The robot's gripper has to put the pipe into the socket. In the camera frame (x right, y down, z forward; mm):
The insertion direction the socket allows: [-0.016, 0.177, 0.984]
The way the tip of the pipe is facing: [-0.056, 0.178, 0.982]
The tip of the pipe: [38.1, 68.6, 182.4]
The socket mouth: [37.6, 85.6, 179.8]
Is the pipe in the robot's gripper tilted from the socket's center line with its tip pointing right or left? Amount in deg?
left, 2.3°

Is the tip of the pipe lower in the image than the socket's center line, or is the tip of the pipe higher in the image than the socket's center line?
higher

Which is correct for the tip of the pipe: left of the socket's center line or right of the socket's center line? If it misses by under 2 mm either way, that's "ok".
ok
